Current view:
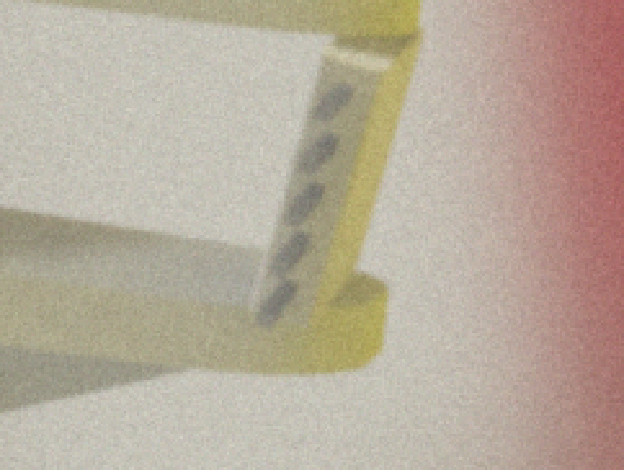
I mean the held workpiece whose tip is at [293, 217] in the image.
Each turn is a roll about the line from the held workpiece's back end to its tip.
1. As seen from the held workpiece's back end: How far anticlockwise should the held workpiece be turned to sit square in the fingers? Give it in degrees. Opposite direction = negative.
-10
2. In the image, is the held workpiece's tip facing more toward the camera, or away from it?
toward
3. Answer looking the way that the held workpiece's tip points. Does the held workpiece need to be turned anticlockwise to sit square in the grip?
no
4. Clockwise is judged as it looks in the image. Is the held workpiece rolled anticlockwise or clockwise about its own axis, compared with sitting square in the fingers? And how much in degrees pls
clockwise, 10°
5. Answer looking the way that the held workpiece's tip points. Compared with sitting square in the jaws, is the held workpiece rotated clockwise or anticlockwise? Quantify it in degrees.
anticlockwise, 10°
